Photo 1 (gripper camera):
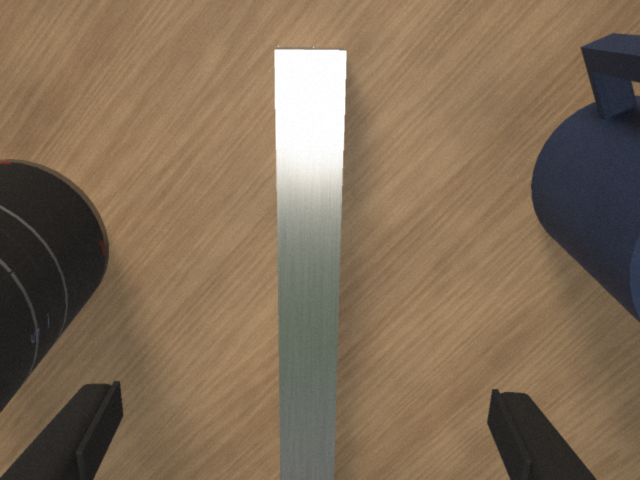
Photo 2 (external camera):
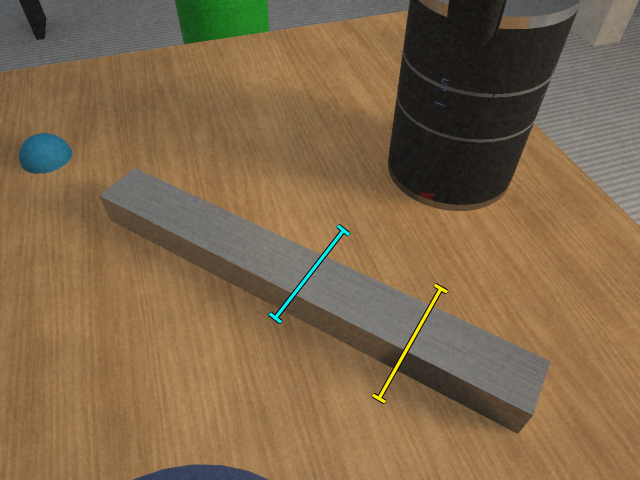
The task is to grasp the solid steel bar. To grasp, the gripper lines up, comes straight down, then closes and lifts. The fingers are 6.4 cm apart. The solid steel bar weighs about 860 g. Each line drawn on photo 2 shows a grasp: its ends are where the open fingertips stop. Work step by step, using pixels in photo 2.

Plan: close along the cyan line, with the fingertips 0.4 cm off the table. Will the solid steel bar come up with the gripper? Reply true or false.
Open fingertips: (275, 317) and (343, 230)
Way in: clear.
The fingers overlap it by 1.5 cm from their tips.
Width at the pads: 2.5 cm
Once gripped, the pads press on it head-on.
Weight: about 860 g
Center of mass: (295, 279), 0.2 cm horizontally from the middle of where it's gripped
The pads can hold that.
Answer: true
